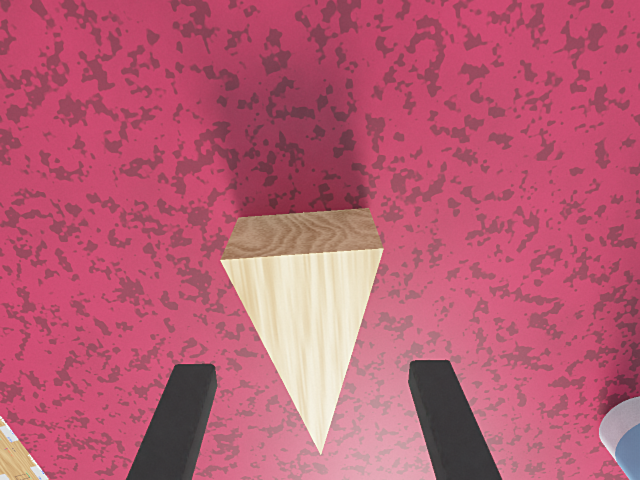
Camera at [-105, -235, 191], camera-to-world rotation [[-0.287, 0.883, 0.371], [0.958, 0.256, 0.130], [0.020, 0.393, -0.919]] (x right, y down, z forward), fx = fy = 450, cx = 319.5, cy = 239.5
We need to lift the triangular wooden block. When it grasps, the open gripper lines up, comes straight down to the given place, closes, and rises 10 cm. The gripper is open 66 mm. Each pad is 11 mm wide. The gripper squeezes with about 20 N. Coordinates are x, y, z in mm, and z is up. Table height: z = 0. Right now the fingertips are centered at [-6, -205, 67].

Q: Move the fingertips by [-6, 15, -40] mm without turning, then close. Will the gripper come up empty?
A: Yes.

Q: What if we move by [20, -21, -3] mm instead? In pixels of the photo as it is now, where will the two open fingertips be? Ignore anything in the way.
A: [148, 401] and [332, 397]

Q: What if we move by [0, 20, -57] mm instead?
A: [282, 302] and [423, 300]

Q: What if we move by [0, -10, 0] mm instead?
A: [188, 369] and [381, 365]

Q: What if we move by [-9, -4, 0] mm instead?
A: [209, 350] and [406, 347]
